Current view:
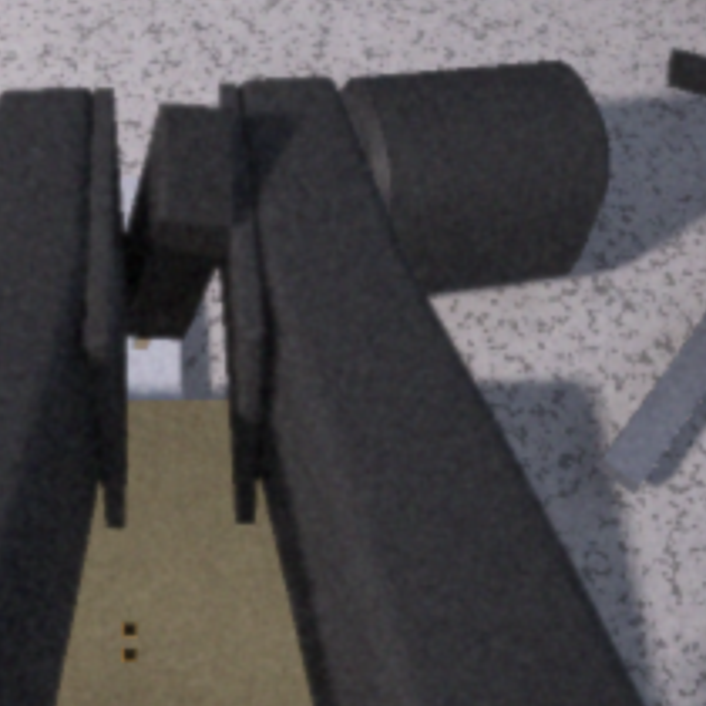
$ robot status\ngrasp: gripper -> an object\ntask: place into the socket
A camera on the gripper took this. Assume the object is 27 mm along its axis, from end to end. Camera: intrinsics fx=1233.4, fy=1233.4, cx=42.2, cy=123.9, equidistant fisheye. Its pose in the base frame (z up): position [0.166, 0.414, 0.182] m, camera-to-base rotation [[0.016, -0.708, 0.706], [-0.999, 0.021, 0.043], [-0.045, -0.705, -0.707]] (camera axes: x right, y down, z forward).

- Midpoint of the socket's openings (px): (129, 641)
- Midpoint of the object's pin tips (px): (140, 322)
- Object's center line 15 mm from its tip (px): (169, 243)
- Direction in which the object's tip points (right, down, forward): [-0.06, 0.50, 0.86]
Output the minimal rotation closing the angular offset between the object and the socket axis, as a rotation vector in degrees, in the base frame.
[-6, 15, 0]
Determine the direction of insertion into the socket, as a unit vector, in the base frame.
[0.00, 0.00, -1.00]
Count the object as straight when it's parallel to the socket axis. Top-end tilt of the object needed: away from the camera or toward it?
The top end needs tilting 14° away from the camera.
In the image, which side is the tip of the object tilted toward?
Left
